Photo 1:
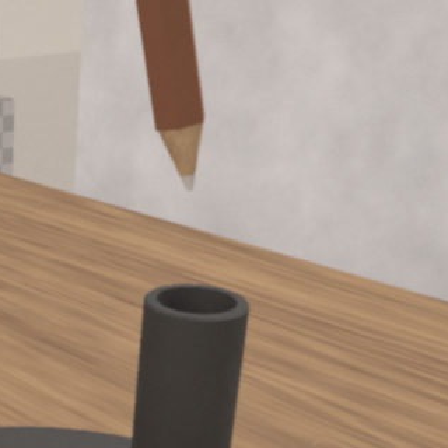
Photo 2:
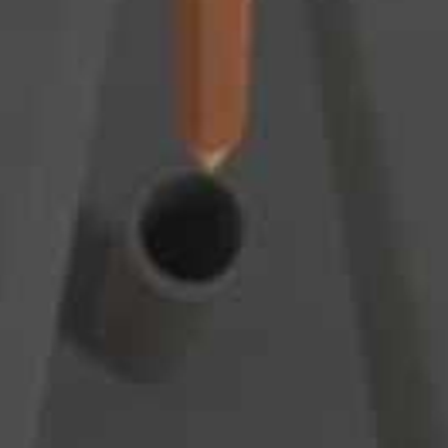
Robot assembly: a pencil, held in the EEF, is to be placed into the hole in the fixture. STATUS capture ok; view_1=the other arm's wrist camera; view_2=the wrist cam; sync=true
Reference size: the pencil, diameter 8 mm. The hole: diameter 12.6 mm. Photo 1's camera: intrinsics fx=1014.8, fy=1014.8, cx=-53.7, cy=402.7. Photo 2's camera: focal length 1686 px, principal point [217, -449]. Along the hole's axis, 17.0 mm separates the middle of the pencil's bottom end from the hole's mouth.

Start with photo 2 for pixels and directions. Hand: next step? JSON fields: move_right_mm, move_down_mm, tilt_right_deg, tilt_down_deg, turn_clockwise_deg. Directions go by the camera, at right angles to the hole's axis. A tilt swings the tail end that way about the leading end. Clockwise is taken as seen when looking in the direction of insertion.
{"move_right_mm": -0.2, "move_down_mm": 2.9, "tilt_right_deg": 6, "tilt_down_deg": 12, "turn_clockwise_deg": 0}
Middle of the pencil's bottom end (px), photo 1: [190, 190]
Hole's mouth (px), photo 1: [196, 300]
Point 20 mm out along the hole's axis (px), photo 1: [210, 173]
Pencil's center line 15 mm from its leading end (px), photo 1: [175, 90]
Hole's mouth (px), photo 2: [192, 227]
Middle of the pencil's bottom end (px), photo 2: [209, 166]
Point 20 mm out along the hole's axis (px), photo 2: [210, 187]
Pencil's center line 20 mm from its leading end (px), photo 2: [210, 76]
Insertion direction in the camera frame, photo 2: [-0.11, 0.55, 0.82]
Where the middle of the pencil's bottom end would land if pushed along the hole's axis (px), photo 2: [193, 202]
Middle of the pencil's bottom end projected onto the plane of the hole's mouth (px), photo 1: [179, 296]

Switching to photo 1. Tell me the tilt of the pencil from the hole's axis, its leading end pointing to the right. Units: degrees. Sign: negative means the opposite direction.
13

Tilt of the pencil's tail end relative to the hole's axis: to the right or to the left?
Left
